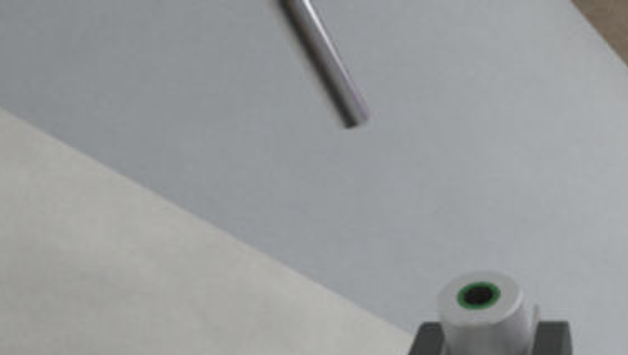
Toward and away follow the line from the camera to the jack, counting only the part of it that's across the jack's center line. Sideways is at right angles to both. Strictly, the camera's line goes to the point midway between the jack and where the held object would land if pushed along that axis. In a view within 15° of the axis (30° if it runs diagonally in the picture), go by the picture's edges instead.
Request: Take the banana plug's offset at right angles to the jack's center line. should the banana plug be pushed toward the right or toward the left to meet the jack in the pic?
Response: toward the right
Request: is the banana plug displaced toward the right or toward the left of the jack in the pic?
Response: toward the left
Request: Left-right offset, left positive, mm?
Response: 8.2 mm
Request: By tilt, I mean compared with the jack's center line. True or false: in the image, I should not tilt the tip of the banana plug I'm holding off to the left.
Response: False
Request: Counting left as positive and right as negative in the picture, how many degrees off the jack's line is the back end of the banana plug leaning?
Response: 10°
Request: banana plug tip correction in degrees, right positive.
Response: -10
